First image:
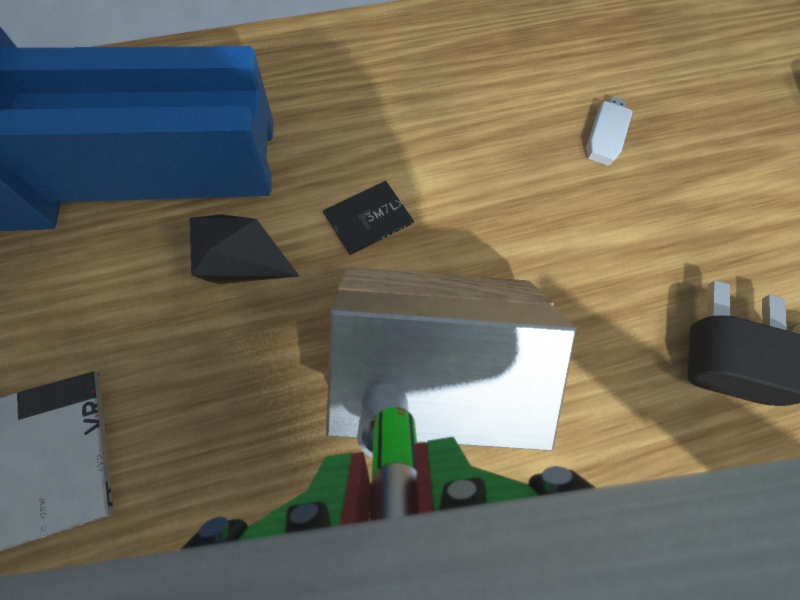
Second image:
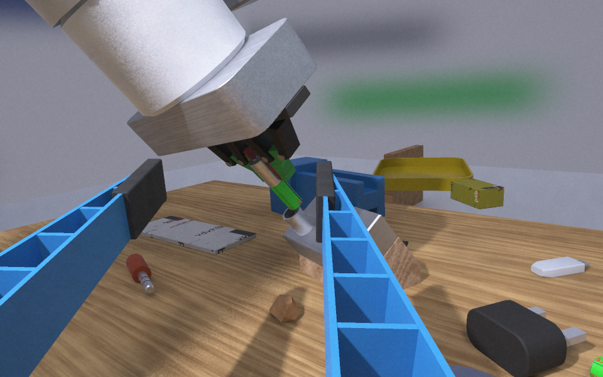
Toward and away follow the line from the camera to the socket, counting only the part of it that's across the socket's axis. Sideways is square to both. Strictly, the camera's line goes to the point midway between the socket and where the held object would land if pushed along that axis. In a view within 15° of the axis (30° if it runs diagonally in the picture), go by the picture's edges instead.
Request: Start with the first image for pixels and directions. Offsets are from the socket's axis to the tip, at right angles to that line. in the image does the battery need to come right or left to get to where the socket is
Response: left

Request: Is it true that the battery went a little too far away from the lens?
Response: No

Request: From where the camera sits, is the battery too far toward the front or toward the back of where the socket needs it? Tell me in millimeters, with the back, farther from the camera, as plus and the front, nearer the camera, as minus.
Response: -5 mm
